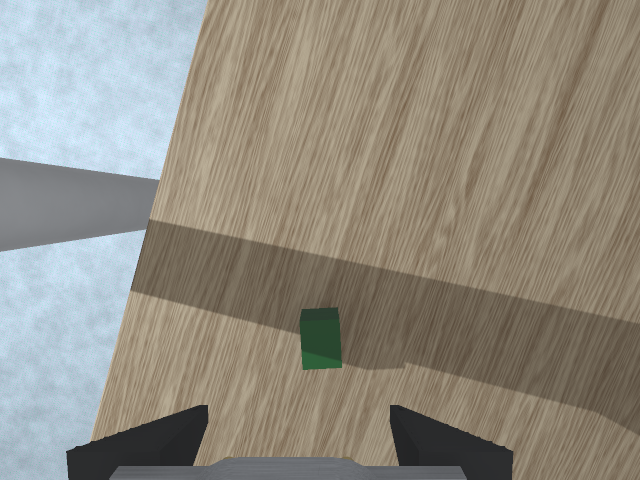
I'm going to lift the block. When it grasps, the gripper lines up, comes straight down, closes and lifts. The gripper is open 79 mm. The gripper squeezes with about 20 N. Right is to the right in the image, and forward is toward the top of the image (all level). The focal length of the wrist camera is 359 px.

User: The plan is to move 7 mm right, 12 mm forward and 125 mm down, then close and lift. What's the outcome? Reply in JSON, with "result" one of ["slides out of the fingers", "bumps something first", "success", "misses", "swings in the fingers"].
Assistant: {"result": "success"}
